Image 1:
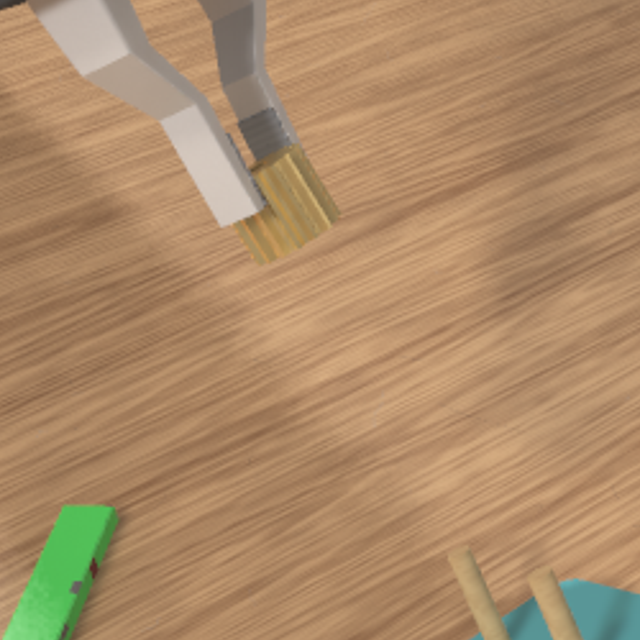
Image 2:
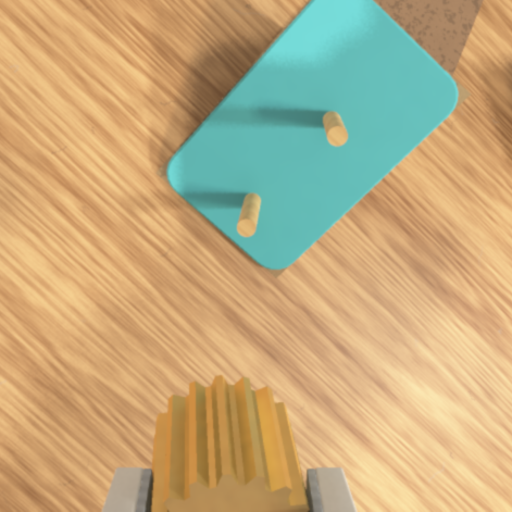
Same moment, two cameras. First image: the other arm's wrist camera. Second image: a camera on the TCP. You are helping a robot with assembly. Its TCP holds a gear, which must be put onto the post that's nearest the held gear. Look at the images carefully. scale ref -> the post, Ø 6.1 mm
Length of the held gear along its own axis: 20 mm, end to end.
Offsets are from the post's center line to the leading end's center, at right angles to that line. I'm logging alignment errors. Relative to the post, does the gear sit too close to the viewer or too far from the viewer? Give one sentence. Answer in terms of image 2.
It sits too far from the viewer.

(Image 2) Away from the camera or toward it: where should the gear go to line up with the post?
Toward it

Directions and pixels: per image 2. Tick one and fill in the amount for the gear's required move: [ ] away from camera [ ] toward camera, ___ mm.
Toward camera, 2.8 mm

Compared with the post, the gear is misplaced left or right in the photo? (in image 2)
Right

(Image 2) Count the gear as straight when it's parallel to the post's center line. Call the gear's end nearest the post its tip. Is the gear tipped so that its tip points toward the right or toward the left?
Its tip points toward the left.
